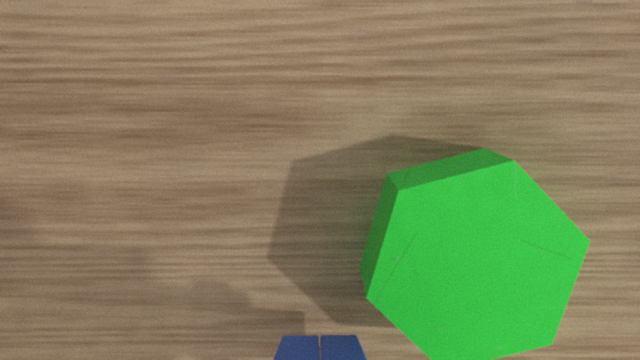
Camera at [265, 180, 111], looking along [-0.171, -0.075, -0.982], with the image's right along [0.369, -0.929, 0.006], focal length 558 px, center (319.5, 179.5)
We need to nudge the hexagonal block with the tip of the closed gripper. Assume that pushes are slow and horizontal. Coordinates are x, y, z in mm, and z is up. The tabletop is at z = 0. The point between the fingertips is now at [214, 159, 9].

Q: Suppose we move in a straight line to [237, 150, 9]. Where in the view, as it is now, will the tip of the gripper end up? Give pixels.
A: [405, 271]

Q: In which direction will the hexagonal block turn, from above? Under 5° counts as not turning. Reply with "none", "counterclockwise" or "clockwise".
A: clockwise

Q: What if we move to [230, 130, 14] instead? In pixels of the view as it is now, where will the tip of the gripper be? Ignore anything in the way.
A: [495, 351]

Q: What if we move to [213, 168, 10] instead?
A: [276, 350]
